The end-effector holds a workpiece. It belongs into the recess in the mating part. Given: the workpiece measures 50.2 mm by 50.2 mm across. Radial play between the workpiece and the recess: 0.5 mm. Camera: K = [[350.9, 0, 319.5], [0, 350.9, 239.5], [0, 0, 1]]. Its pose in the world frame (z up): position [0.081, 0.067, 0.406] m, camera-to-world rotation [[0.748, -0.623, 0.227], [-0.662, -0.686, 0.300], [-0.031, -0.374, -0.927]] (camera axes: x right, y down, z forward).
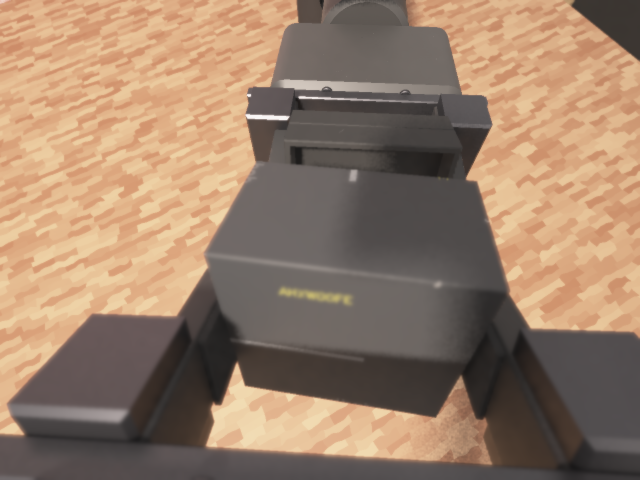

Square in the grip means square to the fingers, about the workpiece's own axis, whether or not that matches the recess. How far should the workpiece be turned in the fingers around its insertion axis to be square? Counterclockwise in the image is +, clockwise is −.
3°
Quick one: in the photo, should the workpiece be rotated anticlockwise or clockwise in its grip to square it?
It should be rotated anticlockwise in its grip.
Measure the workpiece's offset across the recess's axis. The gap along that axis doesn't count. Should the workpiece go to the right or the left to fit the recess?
It should go to the right.
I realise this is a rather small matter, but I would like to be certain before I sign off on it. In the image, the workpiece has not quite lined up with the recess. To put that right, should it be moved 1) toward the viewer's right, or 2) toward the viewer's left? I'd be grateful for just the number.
1
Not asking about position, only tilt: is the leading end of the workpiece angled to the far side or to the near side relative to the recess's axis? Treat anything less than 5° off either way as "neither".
neither
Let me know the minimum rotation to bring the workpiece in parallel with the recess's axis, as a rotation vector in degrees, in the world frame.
[2, 2, 5]
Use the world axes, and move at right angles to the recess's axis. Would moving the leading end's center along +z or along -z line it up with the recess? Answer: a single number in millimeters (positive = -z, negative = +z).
10.3
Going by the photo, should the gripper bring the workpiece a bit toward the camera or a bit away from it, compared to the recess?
A bit away from the camera, 11.7 mm.
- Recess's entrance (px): [363, 214]
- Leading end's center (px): [354, 249]
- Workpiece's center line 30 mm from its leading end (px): [342, 345]
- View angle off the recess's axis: 39°
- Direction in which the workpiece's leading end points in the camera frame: [0.16, -0.67, 0.73]
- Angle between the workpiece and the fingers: 14°
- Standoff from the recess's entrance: 30.1 mm
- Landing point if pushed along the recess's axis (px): [354, 187]
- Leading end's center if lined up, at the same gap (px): [365, 277]
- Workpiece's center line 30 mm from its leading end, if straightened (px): [355, 346]
